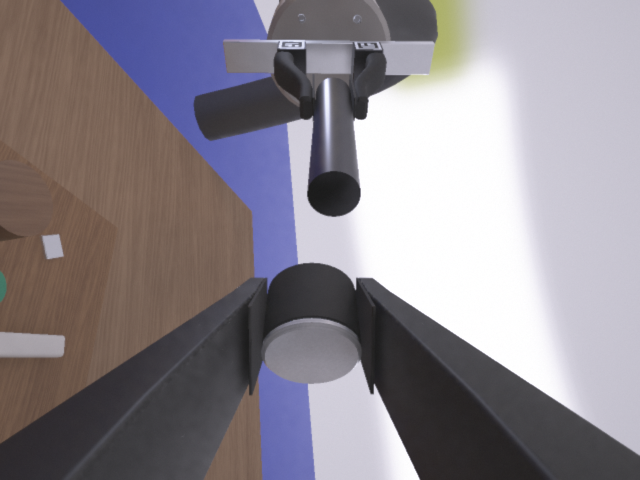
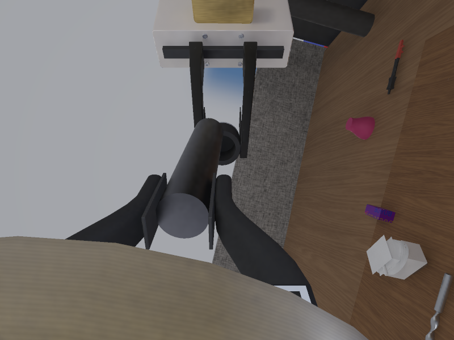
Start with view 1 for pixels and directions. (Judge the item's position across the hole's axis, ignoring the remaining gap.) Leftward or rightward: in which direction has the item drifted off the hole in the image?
Rightward

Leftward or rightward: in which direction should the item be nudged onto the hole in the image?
Leftward

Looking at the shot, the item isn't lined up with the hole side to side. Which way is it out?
Right

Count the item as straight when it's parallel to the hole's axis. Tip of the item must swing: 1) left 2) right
2

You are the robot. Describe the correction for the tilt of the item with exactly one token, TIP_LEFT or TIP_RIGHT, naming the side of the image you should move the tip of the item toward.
TIP_RIGHT

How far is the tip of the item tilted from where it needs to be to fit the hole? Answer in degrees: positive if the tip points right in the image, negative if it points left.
-2°

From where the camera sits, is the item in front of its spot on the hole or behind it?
in front

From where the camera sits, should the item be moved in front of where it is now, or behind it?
behind

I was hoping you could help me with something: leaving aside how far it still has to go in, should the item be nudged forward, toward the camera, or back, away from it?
back
